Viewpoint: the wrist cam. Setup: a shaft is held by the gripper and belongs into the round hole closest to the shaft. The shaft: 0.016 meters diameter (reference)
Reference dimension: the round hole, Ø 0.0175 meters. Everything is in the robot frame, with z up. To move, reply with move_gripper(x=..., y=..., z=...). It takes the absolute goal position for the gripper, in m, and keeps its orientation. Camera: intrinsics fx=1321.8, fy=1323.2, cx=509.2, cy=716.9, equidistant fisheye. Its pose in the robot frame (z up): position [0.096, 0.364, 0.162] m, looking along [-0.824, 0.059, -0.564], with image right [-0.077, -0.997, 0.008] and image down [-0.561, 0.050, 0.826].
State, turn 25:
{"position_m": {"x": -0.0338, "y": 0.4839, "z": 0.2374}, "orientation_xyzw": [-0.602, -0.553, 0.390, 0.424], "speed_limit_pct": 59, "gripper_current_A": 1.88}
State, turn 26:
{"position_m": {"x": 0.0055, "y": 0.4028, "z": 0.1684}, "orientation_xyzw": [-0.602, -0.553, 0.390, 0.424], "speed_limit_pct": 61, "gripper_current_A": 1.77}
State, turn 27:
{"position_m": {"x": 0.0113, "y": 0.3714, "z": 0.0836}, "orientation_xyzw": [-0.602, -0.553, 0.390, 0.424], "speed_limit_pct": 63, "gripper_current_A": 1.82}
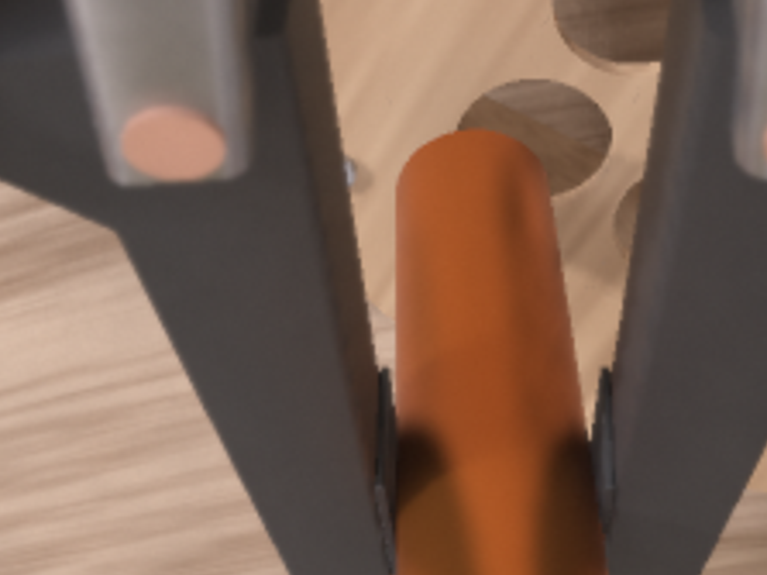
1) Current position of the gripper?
{"x": 0.0113, "y": 0.3714, "z": 0.0836}

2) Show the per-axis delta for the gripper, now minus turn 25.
{"x": 0.0451, "y": -0.1125, "z": -0.1538}

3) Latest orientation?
[-0.602, -0.553, 0.390, 0.424]

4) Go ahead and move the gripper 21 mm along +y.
move_gripper(x=0.0113, y=0.3924, z=0.0836)
